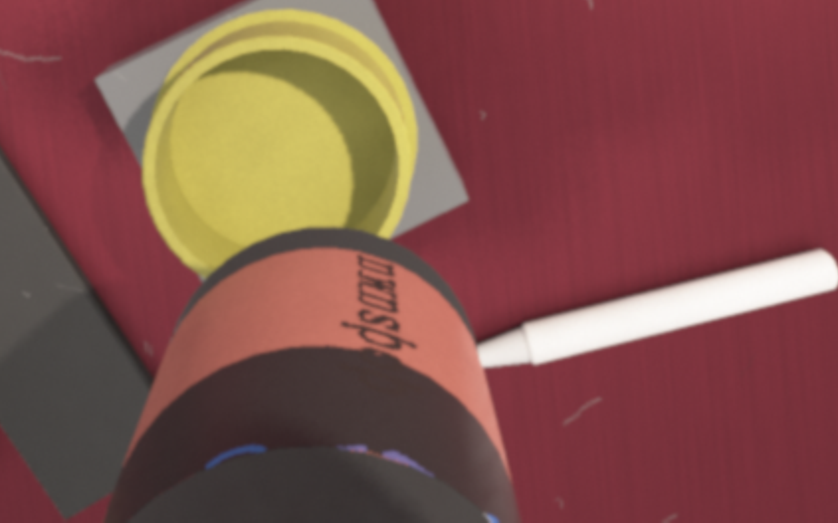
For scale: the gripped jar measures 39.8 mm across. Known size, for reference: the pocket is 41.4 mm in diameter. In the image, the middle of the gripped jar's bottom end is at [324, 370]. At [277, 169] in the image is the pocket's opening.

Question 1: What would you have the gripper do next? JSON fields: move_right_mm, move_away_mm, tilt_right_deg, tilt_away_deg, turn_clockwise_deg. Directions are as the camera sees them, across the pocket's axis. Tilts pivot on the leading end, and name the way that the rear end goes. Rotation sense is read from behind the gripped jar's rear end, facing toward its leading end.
{"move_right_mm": -10.8, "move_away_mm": -11.7, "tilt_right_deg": 0, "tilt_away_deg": 0, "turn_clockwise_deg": 0}
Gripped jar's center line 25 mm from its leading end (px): [317, 491]
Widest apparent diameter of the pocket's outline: 245 px
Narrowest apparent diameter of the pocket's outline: 236 px
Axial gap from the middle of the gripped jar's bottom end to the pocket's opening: 43.2 mm
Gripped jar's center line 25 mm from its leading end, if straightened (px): [317, 491]
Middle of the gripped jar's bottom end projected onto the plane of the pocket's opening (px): [331, 243]
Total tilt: 0°
